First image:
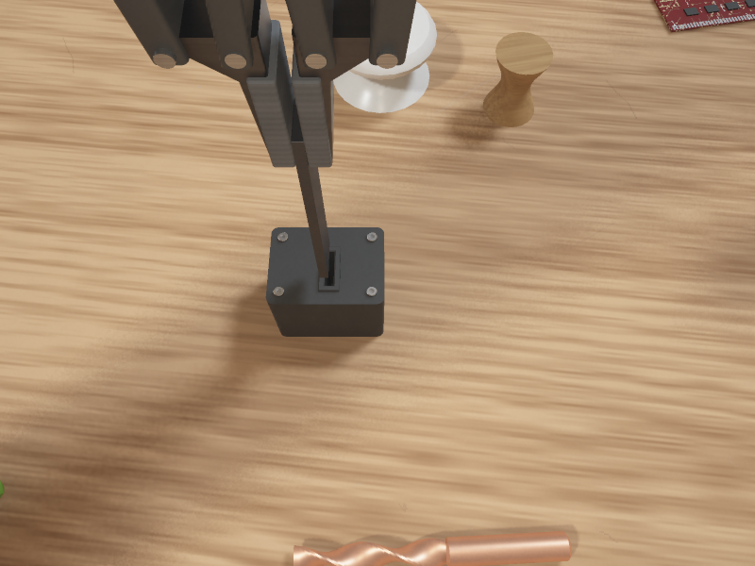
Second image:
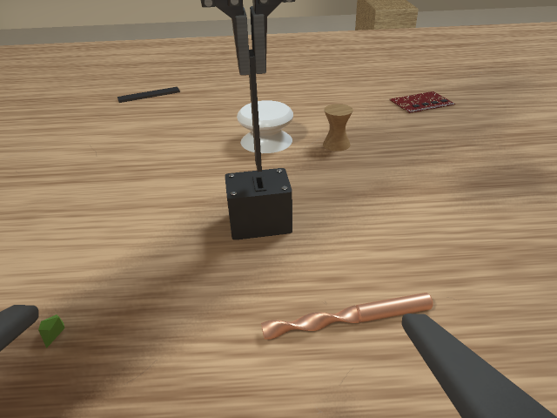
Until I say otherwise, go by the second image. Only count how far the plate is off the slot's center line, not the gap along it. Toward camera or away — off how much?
5 mm toward the camera.
